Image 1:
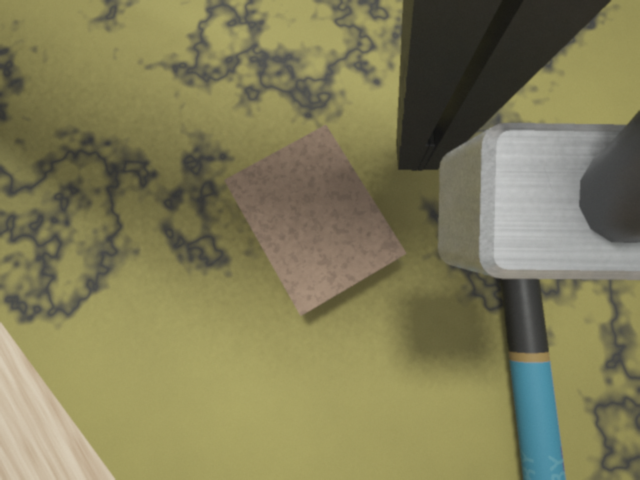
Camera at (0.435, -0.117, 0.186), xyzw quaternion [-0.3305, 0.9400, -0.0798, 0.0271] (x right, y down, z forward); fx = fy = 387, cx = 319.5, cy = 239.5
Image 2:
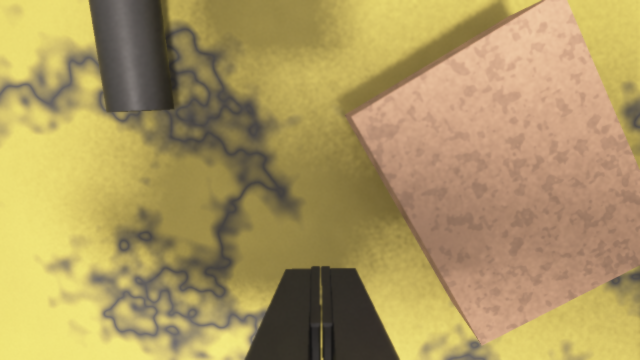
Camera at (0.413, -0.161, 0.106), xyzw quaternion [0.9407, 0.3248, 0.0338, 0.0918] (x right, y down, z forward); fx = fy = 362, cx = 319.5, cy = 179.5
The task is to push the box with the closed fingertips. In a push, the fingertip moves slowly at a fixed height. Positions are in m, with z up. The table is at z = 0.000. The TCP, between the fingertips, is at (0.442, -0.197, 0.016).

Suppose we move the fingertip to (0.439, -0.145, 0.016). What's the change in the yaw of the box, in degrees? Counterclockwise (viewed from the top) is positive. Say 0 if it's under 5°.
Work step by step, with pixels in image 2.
The push goes from (320, 286) to (438, 124).
In image 2, it goes mostly up.
The center of mass is at (495, 176). Projected to the push's height, it's at (504, 179).
The push's line passes left of the center of mass.
Pushing up, left of the center of mass, turns it clockwise.
Answer: -36

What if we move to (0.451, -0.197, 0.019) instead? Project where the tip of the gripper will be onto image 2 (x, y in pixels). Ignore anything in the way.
(346, 309)

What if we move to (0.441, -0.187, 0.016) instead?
(340, 256)
